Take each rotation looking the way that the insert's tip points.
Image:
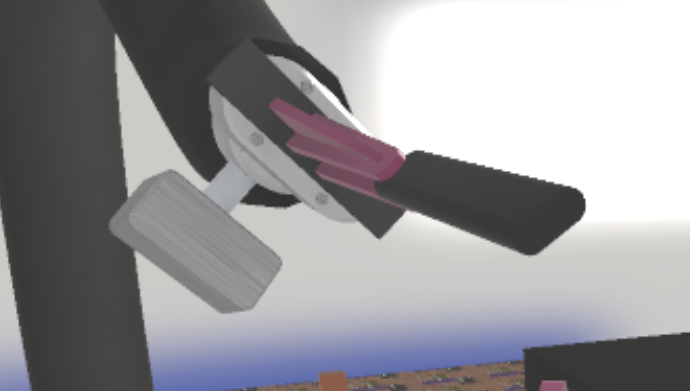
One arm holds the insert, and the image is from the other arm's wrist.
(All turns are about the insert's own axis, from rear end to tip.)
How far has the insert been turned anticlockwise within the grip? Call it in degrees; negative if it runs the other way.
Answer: +10.9
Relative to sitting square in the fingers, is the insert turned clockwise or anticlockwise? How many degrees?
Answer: anticlockwise, 10.9°
